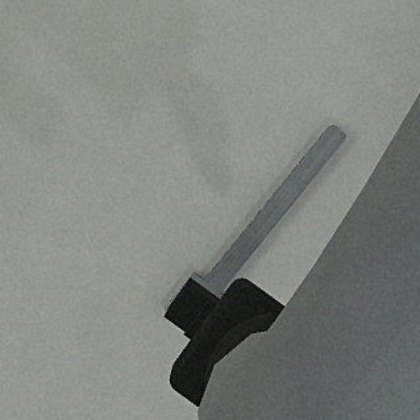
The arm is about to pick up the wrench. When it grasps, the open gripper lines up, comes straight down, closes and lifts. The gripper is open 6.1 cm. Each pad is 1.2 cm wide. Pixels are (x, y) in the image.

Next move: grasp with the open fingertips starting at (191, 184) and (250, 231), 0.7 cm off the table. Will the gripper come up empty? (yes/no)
yes
